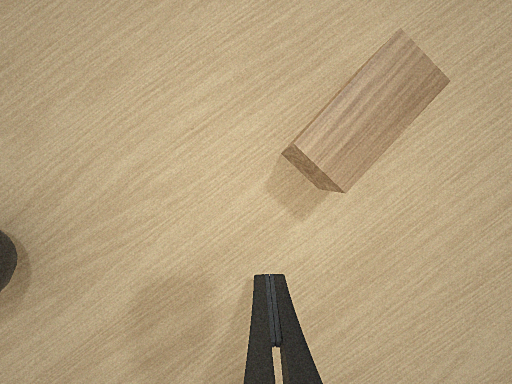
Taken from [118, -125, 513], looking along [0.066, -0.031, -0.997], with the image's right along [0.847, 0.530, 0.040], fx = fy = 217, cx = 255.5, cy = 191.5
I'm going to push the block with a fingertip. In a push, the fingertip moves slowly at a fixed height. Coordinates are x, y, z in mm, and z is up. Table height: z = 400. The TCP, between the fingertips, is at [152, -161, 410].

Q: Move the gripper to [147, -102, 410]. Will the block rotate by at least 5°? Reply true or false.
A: false

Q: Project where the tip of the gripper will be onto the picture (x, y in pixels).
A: [324, 169]

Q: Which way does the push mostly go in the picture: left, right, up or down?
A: up
